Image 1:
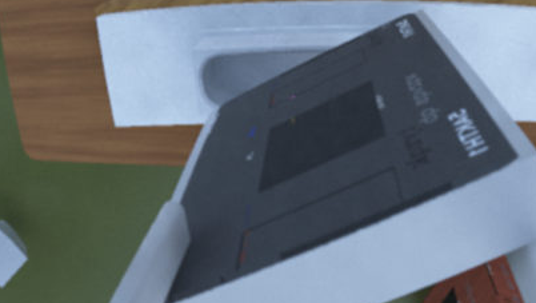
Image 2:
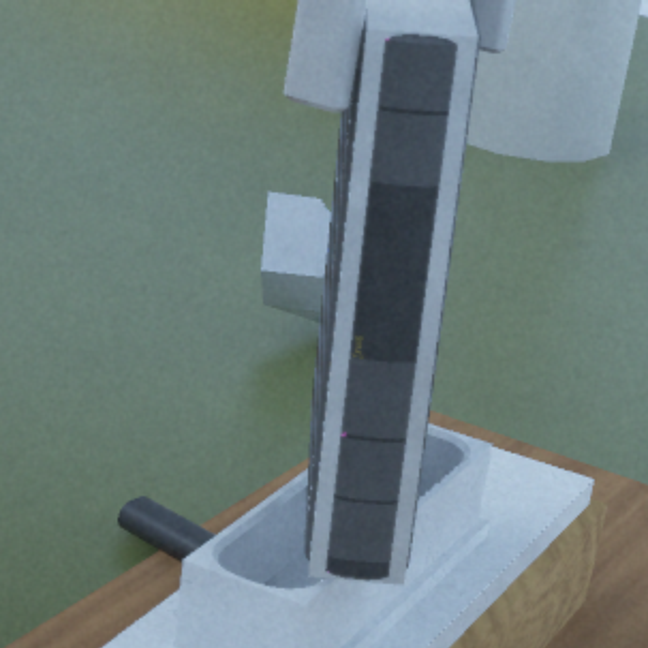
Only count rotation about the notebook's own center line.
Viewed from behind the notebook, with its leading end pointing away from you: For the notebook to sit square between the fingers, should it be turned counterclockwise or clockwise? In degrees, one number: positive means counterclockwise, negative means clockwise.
-26
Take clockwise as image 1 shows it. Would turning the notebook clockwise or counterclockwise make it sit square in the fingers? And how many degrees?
26° clockwise
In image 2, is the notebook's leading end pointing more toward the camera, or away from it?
Away
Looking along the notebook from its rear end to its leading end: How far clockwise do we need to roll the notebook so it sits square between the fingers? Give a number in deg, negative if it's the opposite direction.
26
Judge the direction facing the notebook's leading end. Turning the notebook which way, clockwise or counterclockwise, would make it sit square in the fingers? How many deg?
26° counterclockwise
